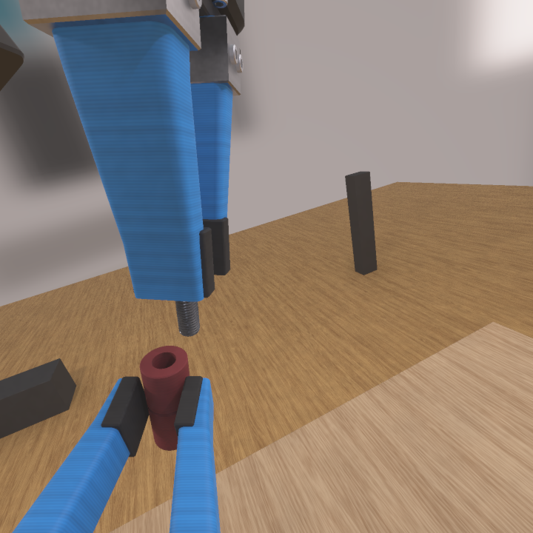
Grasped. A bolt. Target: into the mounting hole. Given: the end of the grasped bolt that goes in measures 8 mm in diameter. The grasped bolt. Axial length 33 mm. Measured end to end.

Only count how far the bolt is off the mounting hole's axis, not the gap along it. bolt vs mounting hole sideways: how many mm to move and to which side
10.8 mm, left

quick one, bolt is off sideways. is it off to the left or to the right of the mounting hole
to the right

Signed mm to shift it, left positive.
10.8 mm

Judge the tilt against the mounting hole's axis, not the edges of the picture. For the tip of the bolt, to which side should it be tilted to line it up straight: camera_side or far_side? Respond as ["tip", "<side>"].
["tip", "camera_side"]

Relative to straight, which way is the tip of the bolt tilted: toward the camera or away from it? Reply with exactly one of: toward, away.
away
